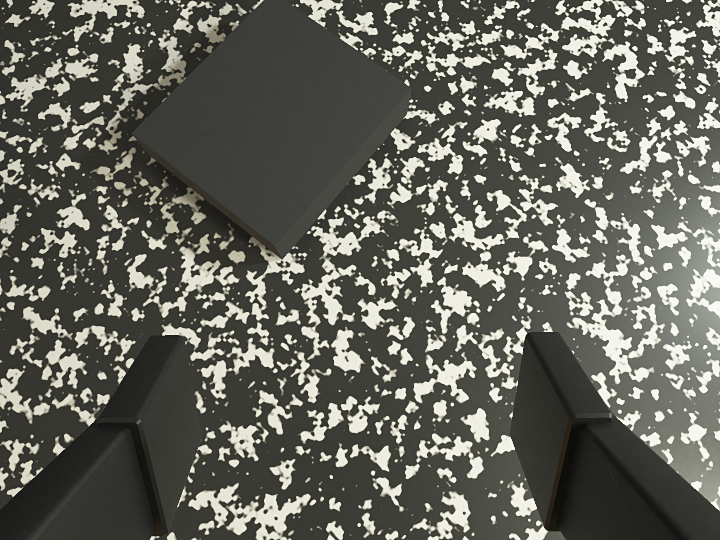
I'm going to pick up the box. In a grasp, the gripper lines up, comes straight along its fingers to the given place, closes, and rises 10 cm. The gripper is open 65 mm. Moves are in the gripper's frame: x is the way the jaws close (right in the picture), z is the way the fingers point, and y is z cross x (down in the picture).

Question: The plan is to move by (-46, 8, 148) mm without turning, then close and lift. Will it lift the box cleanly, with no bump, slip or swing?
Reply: No

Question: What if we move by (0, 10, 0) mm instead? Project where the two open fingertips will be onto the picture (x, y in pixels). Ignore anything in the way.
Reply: (199, 428) and (508, 425)

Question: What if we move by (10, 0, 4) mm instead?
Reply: (246, 377) and (557, 374)

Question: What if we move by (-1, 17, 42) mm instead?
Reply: (239, 341) and (466, 339)
